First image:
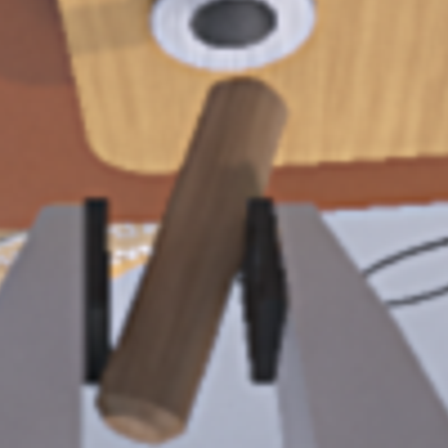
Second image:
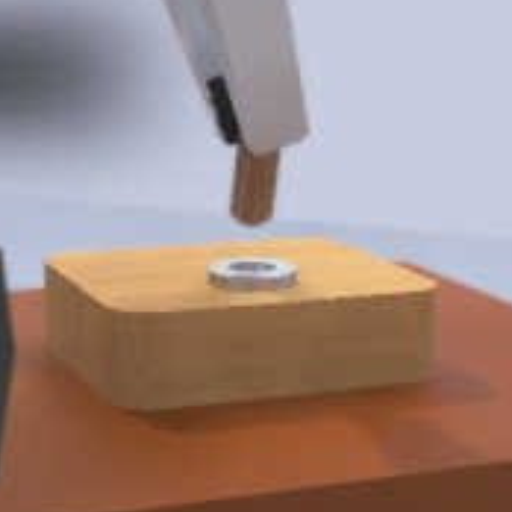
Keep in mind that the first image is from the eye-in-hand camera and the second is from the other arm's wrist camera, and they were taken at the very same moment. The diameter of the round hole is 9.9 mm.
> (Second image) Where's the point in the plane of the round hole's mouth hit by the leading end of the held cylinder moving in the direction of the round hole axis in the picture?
(249, 265)
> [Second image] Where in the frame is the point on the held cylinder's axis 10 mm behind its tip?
(255, 175)
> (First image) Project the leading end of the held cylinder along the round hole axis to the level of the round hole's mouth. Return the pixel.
(244, 21)
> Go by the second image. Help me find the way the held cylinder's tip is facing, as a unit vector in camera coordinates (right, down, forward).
[-0.11, 0.90, 0.41]
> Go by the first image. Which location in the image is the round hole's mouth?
(233, 23)
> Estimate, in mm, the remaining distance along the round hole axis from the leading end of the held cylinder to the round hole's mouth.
9.6 mm
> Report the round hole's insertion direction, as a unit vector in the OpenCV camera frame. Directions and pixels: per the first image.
[0.00, -0.82, 0.57]
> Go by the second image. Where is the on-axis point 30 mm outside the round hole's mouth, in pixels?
(254, 120)
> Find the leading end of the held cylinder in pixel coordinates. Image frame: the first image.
(251, 94)
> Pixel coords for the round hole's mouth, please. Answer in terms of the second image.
(252, 266)
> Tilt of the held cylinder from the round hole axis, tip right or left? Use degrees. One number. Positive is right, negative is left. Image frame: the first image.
+19
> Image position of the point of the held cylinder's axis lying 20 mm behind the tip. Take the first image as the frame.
(196, 256)
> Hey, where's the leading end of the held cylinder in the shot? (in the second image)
(250, 219)
